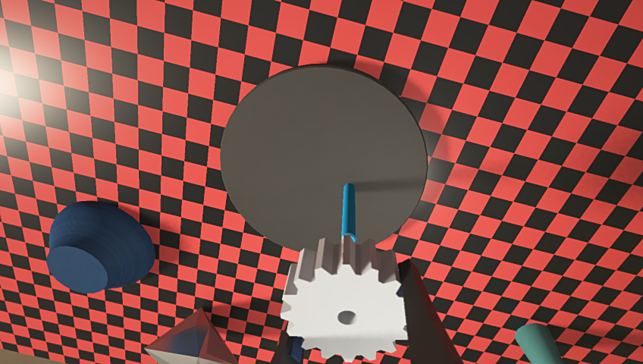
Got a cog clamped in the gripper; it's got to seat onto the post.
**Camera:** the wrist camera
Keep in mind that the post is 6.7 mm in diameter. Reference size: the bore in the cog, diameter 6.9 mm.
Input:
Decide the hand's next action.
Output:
It's lined up and straight, so slide it straight on.
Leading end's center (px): (348,284)
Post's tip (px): (348,240)
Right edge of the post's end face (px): (354,240)
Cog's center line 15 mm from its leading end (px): (347,316)
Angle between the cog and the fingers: 0°
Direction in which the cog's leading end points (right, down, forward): [0.08, -0.44, 0.89]
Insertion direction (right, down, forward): [0.08, -0.44, 0.89]
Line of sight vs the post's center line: 37°
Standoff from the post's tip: 28 mm
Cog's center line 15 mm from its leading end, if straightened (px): (347,316)
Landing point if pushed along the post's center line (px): (348,240)
